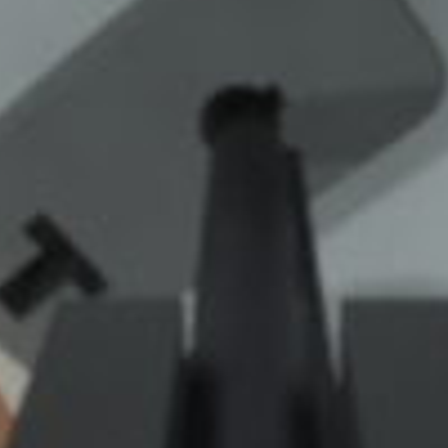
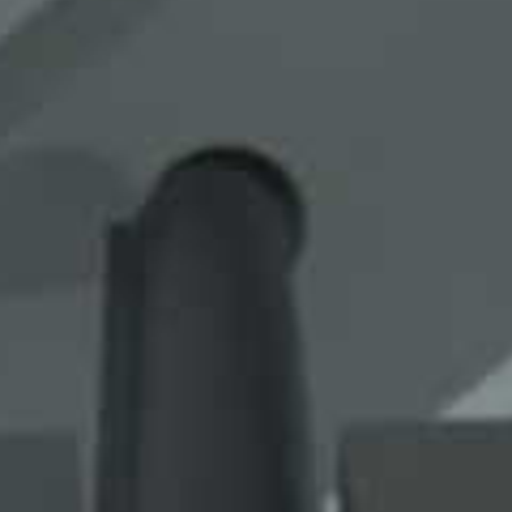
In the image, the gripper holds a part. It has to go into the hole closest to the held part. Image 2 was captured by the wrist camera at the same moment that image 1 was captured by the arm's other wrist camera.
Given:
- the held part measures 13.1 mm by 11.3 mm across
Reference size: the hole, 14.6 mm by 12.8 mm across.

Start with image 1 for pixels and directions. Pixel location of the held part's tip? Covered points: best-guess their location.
(248, 156)
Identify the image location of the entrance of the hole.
(240, 124)
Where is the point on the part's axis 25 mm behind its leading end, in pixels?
(248, 218)
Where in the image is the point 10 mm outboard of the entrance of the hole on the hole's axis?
(238, 145)
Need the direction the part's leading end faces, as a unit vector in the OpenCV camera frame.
[-0.10, -0.49, 0.87]
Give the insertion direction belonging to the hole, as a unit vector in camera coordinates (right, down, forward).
[-0.08, -0.51, 0.86]
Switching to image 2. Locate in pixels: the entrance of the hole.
(224, 225)
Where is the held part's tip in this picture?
(209, 238)
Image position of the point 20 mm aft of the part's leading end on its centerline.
(215, 334)
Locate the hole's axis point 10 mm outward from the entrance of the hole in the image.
(229, 265)
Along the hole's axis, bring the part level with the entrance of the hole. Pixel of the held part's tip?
(205, 201)
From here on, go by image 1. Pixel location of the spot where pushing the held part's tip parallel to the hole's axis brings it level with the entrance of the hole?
(249, 136)
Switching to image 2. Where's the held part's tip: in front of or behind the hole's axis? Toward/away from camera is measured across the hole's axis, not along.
In front
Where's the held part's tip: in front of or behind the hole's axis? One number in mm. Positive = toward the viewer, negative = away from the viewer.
2
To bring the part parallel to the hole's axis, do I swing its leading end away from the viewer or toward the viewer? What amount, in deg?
Away, 1°
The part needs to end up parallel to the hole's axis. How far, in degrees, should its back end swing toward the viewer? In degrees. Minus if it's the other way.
1
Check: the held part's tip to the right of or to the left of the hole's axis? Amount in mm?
Left, 1 mm
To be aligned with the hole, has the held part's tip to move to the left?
No
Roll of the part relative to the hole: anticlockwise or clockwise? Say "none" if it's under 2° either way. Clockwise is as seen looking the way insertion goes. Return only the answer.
Clockwise
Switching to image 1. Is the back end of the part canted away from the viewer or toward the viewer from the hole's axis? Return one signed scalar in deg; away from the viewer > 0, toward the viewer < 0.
-1
